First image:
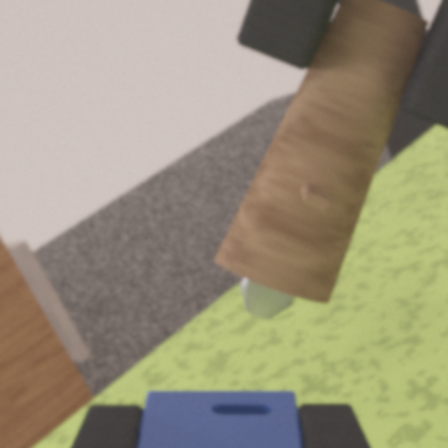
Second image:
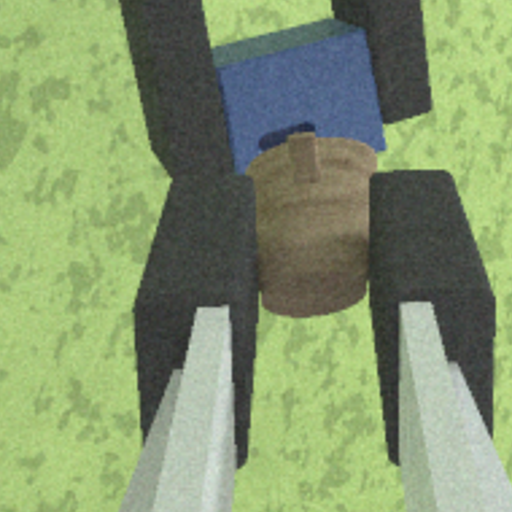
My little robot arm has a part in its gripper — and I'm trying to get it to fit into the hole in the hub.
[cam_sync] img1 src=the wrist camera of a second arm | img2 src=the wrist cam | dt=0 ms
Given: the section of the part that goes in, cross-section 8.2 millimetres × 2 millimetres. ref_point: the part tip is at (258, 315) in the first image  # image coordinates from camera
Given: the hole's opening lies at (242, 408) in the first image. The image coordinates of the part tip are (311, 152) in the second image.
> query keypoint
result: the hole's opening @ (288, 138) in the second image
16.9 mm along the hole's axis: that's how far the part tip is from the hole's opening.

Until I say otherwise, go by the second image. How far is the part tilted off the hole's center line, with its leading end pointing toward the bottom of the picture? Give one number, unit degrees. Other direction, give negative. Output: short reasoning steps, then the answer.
Leading end at (311, 152)
30 mm back along its center line: (313, 240)
If it were straight, that would be at (403, 209)
The difference has a component of 26.5 px toward the bottom of the picture
At about 8.56 px/mm, that's 26.5 / 8.56 = 3.1 mm
Its back end leans asin(3.1 / 30) = 6° that way, so its leading end points toward the top of the picture
Final answer: -6
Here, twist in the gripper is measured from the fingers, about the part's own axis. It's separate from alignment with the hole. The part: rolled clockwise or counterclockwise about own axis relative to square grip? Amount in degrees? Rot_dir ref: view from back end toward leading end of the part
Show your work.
Across its leading end, its midline runs from (299, 154) to (323, 150)
Square in the fingers, that would run from (299, 152) to (323, 152)
So it's rolled about 7° counterclockwise
Final answer: counterclockwise, 7°
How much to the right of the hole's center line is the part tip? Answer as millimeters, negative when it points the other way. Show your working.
Leading end at (311, 152), hole at (288, 138)
Gap along the axis ≈ 16.9 mm
Pushed straight in, it lands at (272, 128)
Its miss has a component of 16.4 px left
Scale that way ≈ 6.31 px/mm
Offset = 16.4 / 6.31 = 2.6 mm
Final answer: -2.6
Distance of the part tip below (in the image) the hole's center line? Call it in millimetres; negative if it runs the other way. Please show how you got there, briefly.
Leading end at (311, 152), hole at (288, 138)
Gap along the axis ≈ 16.9 mm
Pushed straight in, it lands at (272, 128)
Its miss has a component of 12.1 px toward the top of the picture
Scale that way ≈ 6.5 px/mm
Offset = 12.1 / 6.5 = 1.9 mm
Final answer: -1.9
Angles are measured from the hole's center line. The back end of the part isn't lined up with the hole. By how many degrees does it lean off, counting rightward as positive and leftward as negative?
-20°
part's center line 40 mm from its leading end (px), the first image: (375, 34)
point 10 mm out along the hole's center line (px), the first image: (242, 351)
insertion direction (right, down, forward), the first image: [0.01, 0.90, 0.45]
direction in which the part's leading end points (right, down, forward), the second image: [-0.01, -0.28, 0.96]
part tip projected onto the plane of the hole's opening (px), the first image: (256, 416)
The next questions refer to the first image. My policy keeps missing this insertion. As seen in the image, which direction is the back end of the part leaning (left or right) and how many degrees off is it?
Right, 21 degrees
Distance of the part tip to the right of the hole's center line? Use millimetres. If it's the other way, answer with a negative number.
2.2
